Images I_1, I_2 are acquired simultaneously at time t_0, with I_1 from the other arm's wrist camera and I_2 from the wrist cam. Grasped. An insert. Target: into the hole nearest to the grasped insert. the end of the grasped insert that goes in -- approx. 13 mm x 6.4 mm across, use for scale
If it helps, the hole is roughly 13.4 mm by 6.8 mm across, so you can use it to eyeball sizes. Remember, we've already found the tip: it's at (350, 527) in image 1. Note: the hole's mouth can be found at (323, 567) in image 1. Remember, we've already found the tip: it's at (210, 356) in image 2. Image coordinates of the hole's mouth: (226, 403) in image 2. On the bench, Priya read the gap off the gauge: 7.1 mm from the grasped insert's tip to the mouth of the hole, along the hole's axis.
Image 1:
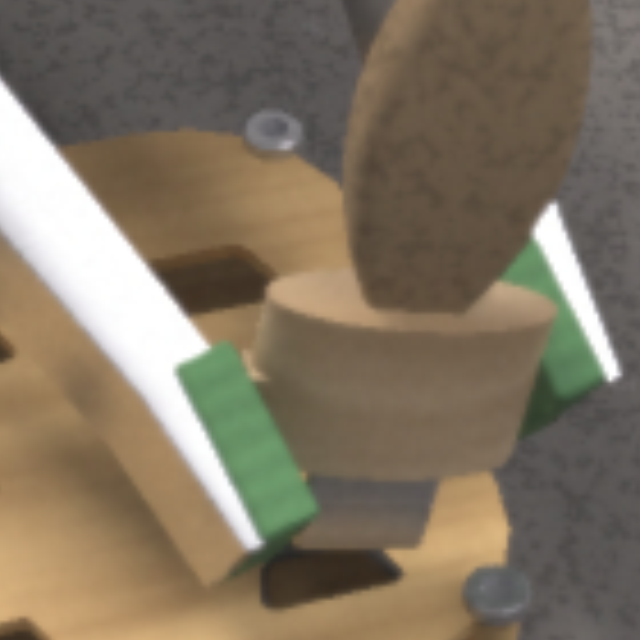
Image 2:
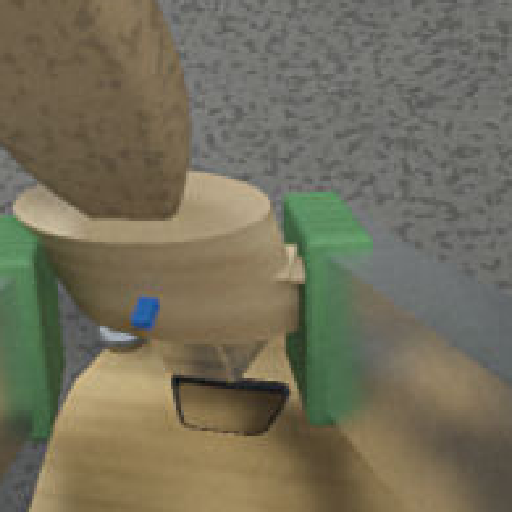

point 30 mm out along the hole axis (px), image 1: (333, 347)
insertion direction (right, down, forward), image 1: [-0.06, 0.61, 0.79]
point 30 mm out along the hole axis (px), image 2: (214, 235)
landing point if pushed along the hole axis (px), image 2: (213, 389)
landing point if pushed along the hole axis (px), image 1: (347, 576)

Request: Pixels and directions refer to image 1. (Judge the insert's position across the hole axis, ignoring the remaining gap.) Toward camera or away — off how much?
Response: 1.0 mm toward the camera.

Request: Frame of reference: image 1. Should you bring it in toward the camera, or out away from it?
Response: Out away from it

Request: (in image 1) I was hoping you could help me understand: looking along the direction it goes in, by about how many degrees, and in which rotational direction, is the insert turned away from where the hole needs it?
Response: 7.6° clockwise

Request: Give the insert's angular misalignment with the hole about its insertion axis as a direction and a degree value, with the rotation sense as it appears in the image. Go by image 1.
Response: clockwise 7.6 deg

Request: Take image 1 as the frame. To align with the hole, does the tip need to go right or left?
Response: left

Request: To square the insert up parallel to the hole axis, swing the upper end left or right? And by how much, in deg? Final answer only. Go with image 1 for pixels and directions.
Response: left, 9.8°

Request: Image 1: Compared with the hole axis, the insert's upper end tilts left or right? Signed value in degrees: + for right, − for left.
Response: 9.8

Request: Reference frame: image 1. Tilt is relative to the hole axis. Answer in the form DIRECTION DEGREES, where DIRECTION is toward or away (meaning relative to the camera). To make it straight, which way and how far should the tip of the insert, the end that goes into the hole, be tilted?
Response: away 8.2

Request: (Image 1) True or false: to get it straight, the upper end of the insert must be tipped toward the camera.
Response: True

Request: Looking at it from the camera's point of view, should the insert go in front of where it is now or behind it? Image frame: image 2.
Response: front
